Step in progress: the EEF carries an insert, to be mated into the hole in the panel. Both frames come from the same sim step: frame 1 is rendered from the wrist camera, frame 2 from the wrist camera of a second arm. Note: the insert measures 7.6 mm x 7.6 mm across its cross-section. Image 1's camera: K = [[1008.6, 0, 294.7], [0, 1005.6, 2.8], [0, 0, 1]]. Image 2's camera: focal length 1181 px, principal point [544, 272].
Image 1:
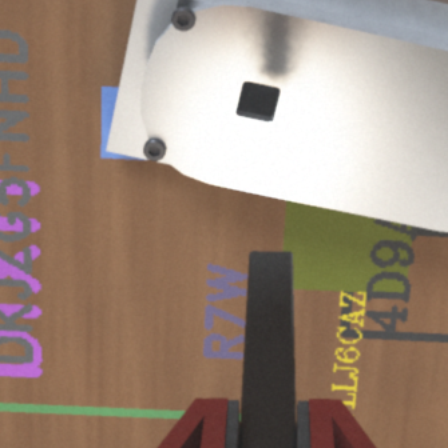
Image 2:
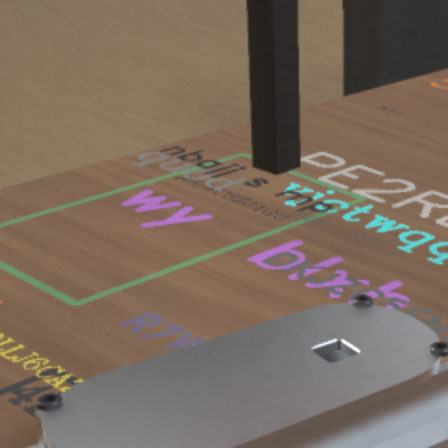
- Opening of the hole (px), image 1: [258, 102]
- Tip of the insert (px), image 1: [270, 270]
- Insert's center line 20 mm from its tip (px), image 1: [269, 342]
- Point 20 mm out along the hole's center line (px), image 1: [255, 144]
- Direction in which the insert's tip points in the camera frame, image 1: [-0.01, -0.31, 0.95]
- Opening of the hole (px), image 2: [335, 350]
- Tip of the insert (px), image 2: [276, 166]
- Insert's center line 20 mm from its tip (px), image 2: [274, 75]
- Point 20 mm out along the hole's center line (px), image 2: [334, 270]
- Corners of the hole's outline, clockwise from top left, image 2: [310, 348], [339, 338], [360, 352], [330, 362]
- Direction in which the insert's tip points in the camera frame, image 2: [-0.07, 0.90, 0.42]
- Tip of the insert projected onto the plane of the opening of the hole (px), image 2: [281, 336]
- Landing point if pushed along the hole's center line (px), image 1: [272, 161]
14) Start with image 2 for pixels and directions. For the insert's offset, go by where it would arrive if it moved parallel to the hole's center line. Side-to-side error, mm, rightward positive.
-12.0 mm
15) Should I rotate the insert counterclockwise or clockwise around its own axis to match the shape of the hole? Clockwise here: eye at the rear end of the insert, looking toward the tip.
Clockwise
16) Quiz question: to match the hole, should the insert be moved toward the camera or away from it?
Toward it
